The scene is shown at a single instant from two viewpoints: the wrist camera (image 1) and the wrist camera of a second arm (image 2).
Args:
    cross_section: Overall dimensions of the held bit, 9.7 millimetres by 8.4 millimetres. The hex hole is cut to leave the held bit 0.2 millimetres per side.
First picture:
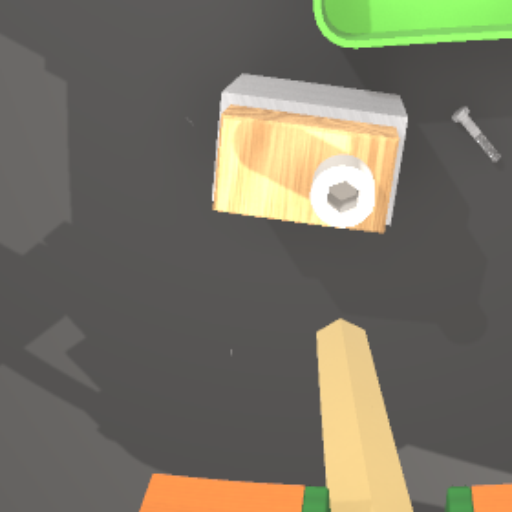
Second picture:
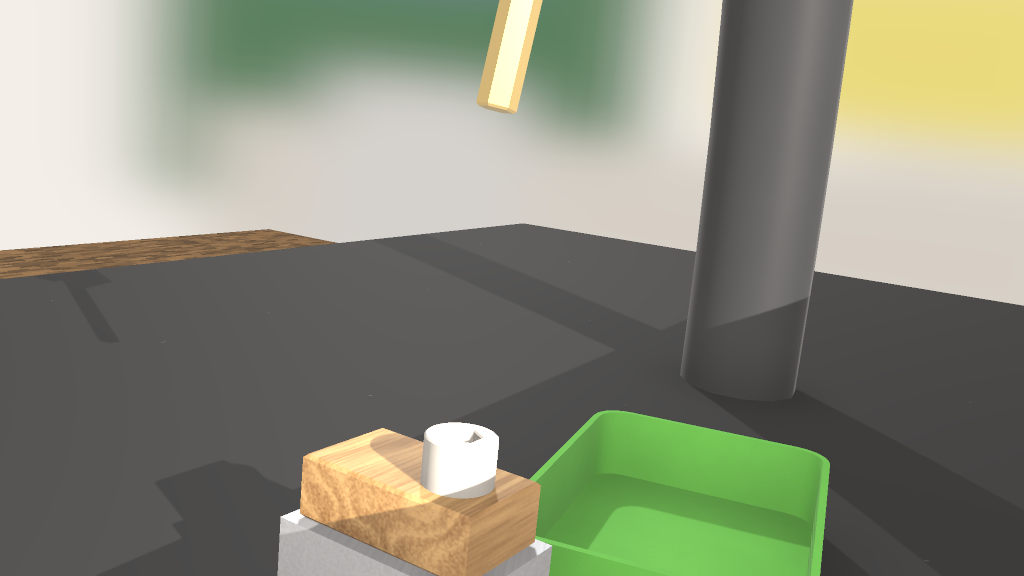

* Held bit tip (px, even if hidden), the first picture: [341, 342]
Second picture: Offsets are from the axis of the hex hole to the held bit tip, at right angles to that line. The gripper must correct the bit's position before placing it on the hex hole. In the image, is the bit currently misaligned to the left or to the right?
To the right
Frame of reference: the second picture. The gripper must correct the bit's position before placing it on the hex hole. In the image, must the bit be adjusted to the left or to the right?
To the left
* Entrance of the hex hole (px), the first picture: [342, 197]
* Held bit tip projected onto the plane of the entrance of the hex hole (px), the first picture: [345, 195]
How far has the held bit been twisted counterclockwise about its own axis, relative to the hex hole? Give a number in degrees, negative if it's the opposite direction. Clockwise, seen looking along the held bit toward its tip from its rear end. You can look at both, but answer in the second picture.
9
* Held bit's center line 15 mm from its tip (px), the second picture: [510, 45]
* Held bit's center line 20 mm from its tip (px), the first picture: [348, 393]
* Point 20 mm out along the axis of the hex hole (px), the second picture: [469, 357]
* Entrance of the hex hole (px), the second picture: [462, 434]
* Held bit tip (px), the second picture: [495, 109]
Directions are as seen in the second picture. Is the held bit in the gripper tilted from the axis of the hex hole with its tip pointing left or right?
Left
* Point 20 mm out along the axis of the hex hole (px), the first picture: [341, 222]
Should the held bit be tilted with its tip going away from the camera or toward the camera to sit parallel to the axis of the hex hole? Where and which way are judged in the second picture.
Away
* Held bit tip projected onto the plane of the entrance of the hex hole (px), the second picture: [465, 435]
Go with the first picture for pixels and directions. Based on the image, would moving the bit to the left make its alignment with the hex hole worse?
No
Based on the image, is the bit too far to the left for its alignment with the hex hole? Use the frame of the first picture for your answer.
No
